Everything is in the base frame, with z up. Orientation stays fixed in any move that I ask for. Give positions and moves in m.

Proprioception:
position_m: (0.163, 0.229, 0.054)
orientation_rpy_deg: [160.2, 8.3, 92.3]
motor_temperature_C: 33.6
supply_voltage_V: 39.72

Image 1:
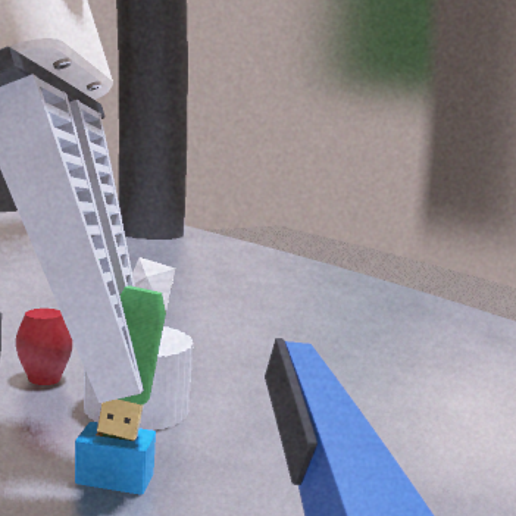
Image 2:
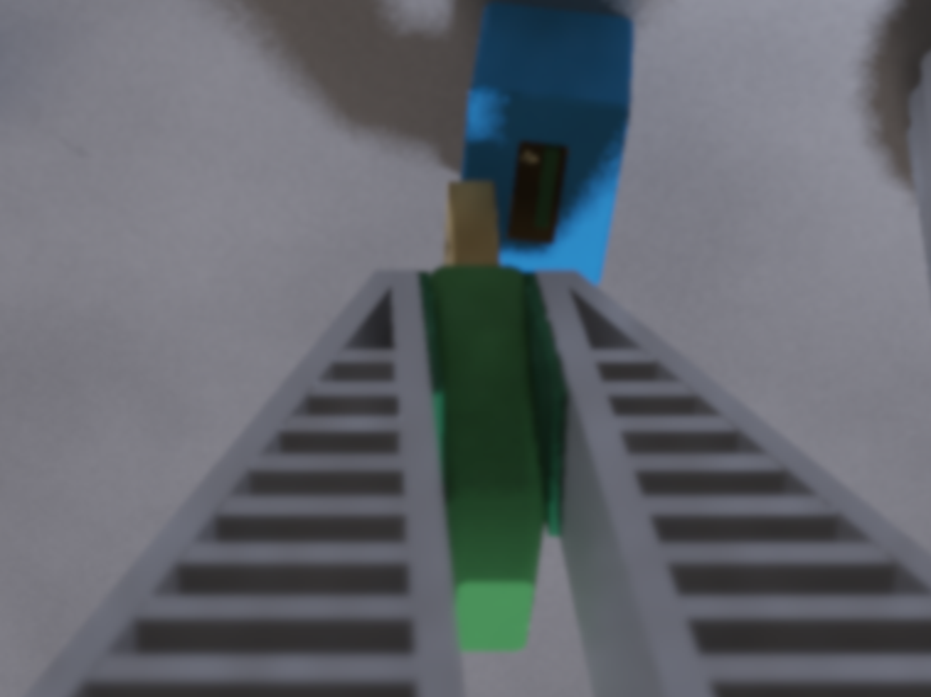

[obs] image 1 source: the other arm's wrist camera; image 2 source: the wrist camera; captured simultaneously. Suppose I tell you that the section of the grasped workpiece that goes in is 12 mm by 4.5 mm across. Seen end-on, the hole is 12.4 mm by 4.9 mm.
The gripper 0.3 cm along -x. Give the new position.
(0.160, 0.229, 0.054)
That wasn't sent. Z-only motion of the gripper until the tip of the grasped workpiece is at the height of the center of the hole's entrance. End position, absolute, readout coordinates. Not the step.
(0.163, 0.229, 0.050)
